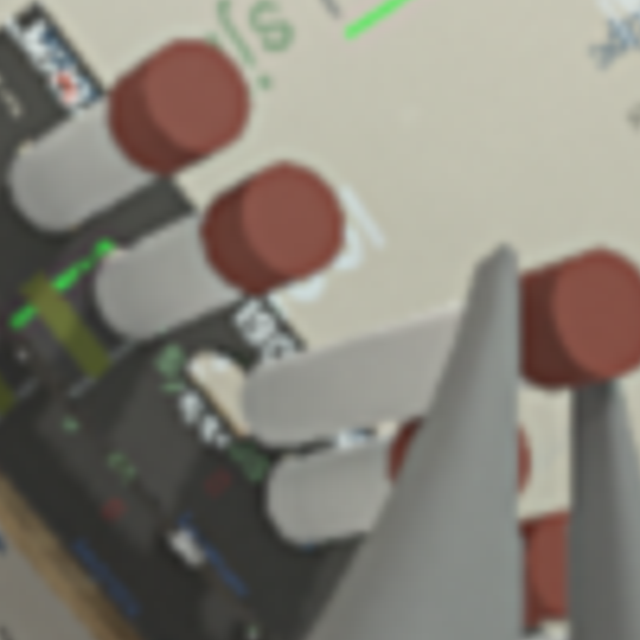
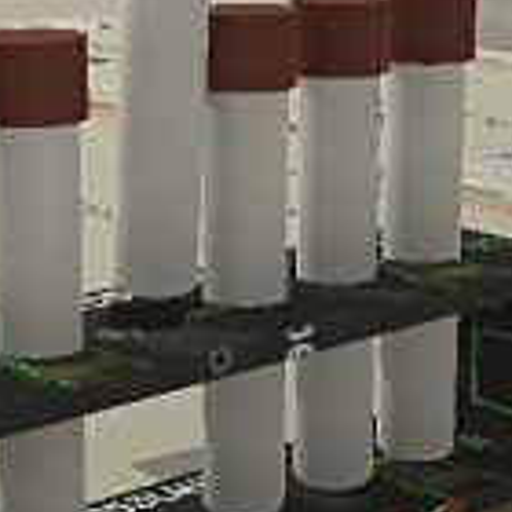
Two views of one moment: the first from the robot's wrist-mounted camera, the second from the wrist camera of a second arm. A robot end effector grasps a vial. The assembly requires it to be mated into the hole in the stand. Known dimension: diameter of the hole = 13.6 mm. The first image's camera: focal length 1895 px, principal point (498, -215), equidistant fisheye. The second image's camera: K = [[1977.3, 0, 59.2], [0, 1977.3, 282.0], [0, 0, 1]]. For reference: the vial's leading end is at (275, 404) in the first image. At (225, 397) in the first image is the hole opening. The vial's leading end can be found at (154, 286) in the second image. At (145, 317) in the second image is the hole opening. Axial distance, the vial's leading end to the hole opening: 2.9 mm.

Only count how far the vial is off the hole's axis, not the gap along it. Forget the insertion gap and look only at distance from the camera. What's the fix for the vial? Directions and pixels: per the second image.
Move it toward the camera.

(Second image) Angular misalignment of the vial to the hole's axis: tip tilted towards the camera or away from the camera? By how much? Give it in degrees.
2 degrees away

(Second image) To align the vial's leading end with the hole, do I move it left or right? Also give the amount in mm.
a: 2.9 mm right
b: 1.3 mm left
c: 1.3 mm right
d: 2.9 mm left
b

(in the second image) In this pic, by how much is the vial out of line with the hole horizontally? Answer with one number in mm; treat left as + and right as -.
-1.3 mm
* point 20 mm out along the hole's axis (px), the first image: (300, 371)
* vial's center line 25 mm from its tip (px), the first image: (370, 379)
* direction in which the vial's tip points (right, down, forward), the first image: [-0.58, 0.39, 0.72]
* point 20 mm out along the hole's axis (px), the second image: (144, 175)
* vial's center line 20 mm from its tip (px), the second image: (159, 147)
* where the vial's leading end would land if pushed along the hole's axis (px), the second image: (154, 305)
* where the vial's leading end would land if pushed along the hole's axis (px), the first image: (264, 407)

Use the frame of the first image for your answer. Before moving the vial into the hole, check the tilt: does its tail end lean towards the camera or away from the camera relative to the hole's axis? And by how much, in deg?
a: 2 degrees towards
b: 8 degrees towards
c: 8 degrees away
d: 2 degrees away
a

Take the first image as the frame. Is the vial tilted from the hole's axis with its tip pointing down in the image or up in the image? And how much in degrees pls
2 degrees up

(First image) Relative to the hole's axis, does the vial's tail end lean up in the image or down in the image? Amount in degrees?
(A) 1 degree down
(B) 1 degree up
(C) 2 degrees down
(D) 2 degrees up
C
